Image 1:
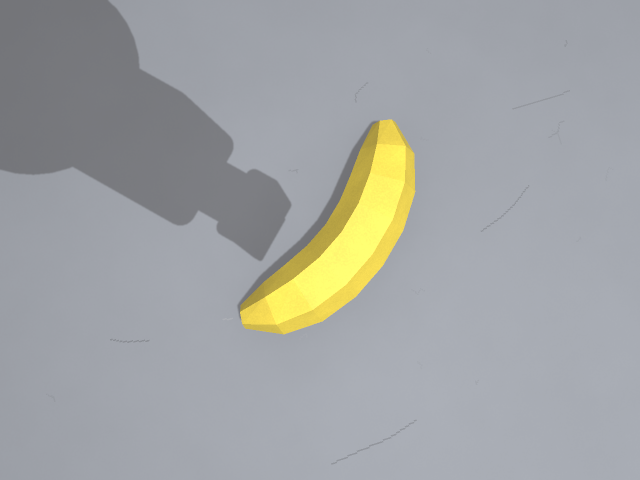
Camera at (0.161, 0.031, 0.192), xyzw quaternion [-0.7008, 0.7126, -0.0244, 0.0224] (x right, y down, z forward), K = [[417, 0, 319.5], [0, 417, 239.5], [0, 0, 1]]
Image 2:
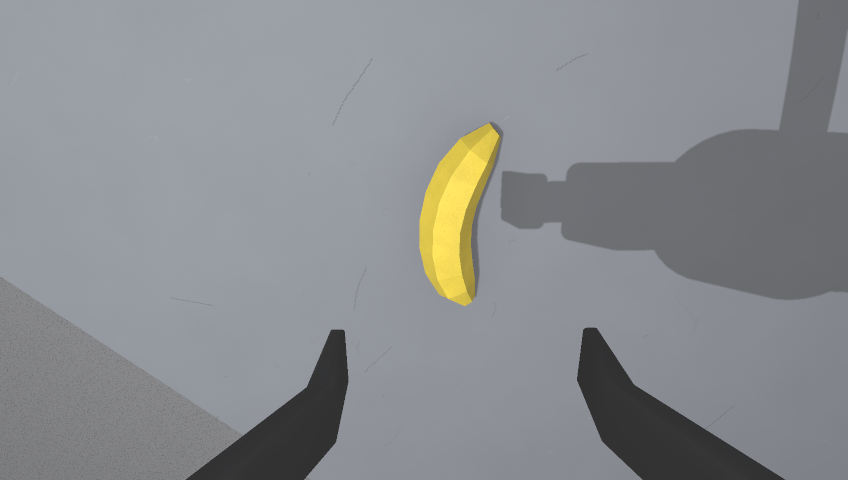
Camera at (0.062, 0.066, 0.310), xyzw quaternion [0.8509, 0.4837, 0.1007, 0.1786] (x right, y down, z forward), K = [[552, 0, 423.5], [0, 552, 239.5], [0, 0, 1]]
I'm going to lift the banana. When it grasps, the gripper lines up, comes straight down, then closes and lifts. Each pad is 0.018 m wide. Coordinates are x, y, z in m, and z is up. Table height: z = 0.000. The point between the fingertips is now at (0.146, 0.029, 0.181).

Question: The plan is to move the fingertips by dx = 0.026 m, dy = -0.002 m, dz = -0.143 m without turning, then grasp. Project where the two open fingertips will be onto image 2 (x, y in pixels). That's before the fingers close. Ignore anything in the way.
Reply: (405, 232) and (527, 231)

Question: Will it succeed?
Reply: No.
